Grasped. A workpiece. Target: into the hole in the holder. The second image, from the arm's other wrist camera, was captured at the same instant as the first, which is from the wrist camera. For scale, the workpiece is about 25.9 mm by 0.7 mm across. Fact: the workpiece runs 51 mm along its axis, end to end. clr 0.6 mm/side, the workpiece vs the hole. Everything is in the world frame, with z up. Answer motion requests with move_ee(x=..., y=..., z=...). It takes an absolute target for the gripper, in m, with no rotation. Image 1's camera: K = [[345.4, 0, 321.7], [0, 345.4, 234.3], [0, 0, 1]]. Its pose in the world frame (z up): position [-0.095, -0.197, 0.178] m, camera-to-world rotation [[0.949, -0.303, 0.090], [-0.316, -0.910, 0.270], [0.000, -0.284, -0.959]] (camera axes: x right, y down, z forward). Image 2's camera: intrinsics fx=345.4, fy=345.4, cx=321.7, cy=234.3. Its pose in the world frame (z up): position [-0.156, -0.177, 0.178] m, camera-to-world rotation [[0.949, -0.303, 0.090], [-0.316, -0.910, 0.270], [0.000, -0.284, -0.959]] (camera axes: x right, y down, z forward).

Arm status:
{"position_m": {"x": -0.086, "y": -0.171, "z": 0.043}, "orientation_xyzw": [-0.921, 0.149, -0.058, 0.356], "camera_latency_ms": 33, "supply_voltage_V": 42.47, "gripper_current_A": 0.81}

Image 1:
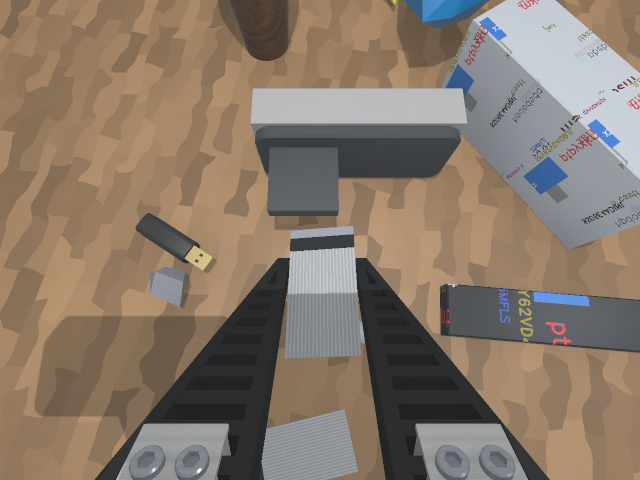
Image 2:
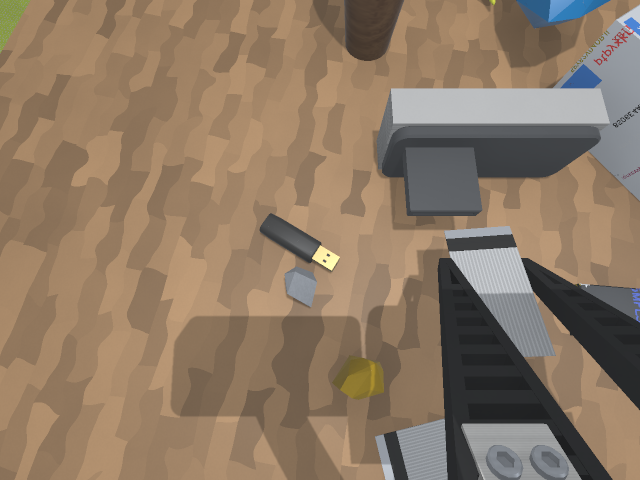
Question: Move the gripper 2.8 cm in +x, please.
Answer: move_ee(x=-0.058, y=-0.171, z=0.043)
